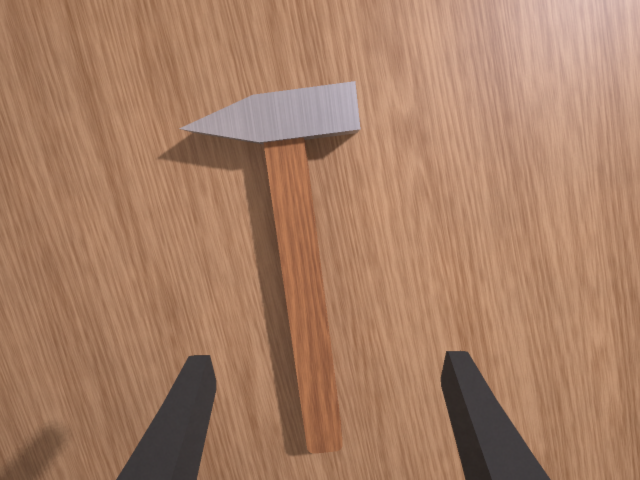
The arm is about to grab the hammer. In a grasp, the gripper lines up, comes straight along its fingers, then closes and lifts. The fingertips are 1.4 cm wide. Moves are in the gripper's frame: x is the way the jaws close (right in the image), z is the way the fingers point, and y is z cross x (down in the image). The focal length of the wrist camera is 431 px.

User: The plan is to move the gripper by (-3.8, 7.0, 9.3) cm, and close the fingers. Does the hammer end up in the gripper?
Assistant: No.
